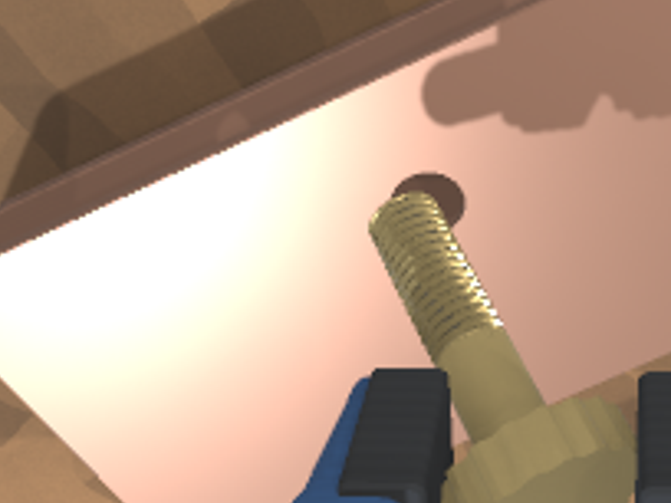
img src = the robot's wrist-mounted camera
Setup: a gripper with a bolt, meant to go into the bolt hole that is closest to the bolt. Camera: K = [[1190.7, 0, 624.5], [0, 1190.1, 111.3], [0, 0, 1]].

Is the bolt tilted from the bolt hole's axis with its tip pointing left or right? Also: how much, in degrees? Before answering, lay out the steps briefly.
Tip at (401, 216)
30 mm back along its center line: (494, 394)
If it were straight, that would be at (394, 365)
The difference has a component of 102.2 px right
At about 8.7 px/mm, that's 102.2 / 8.7 = 11.7 mm
Its rear end leans asin(11.7 / 30) = 23° that way, so its tip points left
Answer: 23° left
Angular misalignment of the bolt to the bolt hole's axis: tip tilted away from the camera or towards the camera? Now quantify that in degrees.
16° towards
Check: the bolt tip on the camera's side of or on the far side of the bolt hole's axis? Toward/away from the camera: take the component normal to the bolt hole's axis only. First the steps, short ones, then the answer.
Tip at (401, 216), bolt hole at (428, 204)
Gap along the axis ≈ 17.1 mm
Pushed straight in, it lands at (405, 151)
Its miss has a component of 52.2 px towards the camera
Scale that way ≈ 5.71 px/mm
Offset = 52.2 / 5.71 = 9.1 mm
Answer: Camera's side
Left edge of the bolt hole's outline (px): (389, 203)
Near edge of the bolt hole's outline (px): (429, 172)
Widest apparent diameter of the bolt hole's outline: 76 px
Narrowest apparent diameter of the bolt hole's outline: 62 px
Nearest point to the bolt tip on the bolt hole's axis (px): (426, 271)
